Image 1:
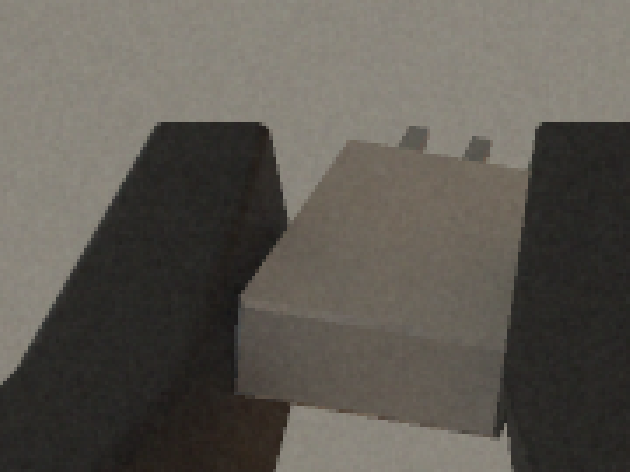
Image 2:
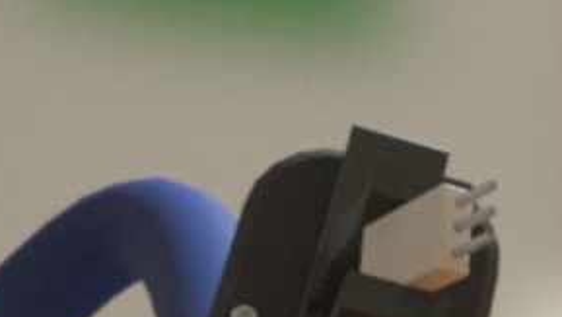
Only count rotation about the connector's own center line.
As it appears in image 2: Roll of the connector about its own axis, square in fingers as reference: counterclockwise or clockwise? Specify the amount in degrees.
10.2° counterclockwise

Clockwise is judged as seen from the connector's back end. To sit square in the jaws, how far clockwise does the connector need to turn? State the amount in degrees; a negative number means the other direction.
-10.2

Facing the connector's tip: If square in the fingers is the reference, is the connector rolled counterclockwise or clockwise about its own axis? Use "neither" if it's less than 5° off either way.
counterclockwise

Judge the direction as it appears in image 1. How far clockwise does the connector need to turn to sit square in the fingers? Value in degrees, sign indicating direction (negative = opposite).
-10.2
